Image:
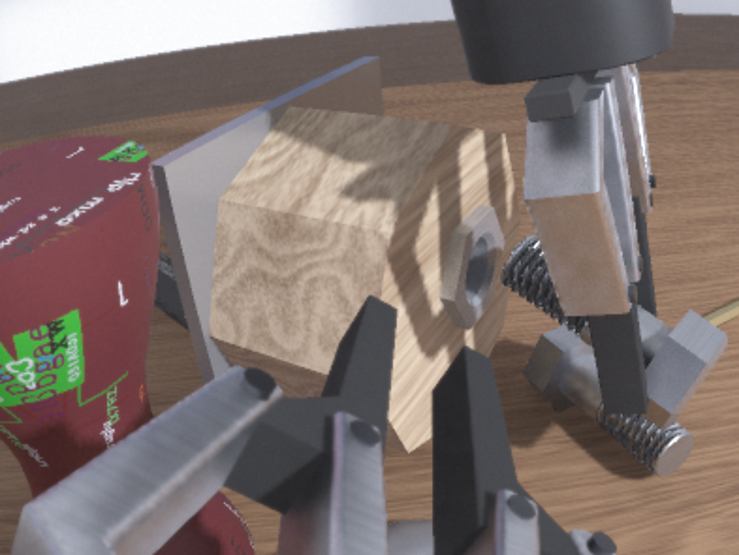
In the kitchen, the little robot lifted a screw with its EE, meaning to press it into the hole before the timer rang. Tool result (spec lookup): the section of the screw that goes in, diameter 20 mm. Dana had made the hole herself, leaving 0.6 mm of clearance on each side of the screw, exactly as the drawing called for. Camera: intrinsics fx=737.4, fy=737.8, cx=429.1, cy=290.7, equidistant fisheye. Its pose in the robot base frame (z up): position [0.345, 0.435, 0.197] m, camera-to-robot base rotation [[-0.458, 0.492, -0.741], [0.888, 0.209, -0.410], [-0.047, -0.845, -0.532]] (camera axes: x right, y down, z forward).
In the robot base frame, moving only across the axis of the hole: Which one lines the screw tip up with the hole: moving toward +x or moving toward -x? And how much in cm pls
0.51 cm +x

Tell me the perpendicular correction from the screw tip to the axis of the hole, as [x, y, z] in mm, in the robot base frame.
[5.1, 0.0, -3.8]

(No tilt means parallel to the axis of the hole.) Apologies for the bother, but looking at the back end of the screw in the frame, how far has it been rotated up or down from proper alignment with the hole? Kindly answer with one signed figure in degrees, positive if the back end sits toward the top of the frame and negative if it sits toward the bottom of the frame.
-22°

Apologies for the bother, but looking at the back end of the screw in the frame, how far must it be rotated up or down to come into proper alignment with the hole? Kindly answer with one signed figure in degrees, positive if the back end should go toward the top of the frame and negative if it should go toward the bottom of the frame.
+22°

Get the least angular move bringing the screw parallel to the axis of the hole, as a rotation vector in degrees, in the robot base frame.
[18, 0, 11]
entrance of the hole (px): (481, 269)
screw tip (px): (517, 258)
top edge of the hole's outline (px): (487, 238)
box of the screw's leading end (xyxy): [500, 235, 534, 281]
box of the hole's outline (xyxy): [468, 238, 493, 300]
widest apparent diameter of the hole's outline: 63 px
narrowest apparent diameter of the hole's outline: 22 px
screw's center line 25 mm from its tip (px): (579, 301)
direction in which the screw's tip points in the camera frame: [-0.75, -0.56, 0.36]
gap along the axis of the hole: 1.08 cm
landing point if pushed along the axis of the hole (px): (487, 252)
